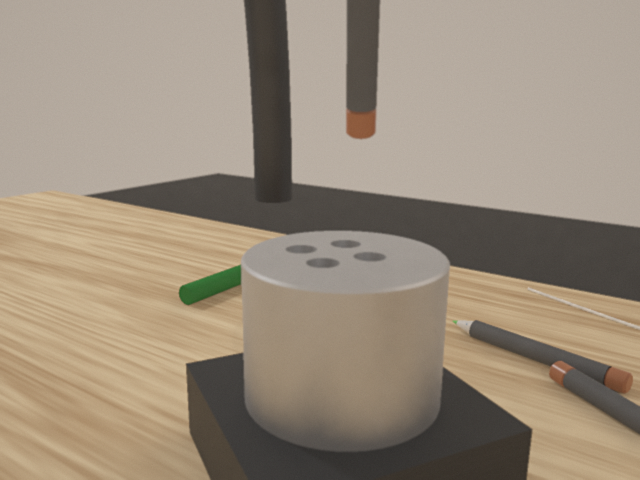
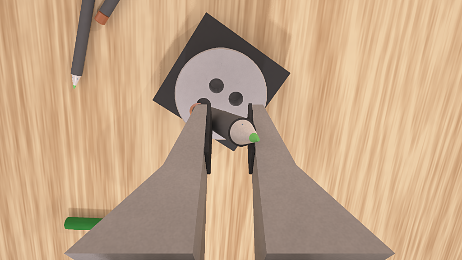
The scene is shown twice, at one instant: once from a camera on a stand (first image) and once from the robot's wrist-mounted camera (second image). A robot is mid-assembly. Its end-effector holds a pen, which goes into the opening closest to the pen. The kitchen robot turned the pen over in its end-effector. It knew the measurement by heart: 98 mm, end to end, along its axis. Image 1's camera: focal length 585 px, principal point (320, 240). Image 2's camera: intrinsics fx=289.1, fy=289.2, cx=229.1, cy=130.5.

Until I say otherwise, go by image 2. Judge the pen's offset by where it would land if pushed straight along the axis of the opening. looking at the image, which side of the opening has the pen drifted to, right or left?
left

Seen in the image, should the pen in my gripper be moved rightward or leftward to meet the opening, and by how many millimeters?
Rightward, 1.5 mm

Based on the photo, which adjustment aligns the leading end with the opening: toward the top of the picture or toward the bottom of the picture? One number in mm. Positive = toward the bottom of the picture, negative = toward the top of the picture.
4.2

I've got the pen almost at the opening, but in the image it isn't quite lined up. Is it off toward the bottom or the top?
top

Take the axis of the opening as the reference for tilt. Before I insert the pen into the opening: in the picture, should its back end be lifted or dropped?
Dropped
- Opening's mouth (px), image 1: (345, 243)
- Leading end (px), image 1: (360, 134)
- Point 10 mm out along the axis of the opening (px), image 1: (346, 216)
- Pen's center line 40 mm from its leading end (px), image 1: (363, 11)
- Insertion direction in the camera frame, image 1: [-0.01, 0.97, 0.26]
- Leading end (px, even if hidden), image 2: (197, 111)
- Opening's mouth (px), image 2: (203, 105)
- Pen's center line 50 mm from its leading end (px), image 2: (217, 120)
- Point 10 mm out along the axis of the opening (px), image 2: (202, 107)
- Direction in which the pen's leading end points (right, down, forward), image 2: [-0.29, -0.15, 0.94]
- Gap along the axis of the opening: 39.2 mm
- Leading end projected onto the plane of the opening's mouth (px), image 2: (201, 99)
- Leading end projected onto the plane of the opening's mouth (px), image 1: (357, 244)
